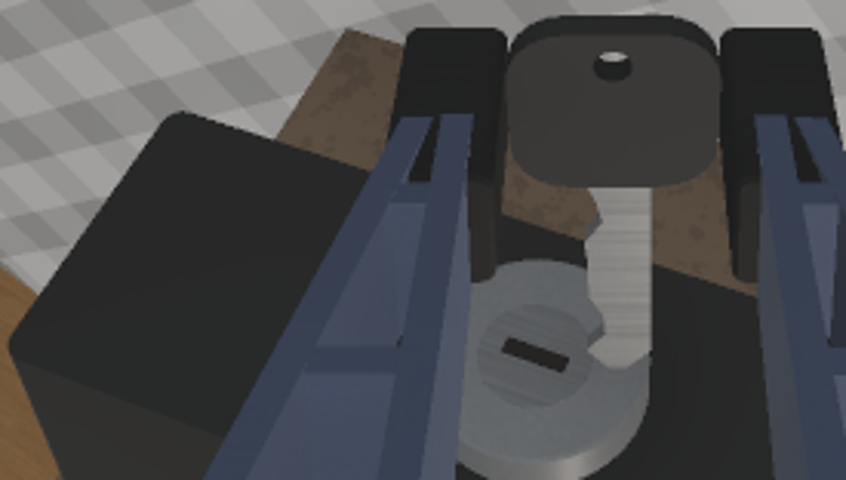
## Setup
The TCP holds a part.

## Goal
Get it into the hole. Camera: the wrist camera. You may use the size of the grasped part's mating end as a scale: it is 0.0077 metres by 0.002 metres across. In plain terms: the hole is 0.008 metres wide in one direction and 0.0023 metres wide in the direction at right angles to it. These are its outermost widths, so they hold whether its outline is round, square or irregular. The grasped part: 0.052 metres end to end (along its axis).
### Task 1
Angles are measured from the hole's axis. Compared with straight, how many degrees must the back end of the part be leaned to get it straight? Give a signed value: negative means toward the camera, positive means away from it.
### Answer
-6°
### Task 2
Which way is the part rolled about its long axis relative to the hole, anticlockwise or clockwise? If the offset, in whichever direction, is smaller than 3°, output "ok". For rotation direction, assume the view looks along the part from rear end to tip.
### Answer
anticlockwise
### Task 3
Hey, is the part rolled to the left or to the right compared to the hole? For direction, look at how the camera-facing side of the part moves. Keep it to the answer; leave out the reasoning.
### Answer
right
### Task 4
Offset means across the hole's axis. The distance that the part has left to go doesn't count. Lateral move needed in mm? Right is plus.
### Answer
-9.6 mm
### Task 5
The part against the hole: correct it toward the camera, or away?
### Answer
away
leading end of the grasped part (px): [617, 360]
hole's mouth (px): [535, 355]
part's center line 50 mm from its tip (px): [612, 41]
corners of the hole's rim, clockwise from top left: [507, 336], [570, 357], [563, 374], [500, 352]
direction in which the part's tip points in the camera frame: [0.03, 0.80, 0.60]
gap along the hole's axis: 0.3 mm
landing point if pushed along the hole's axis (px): [617, 361]
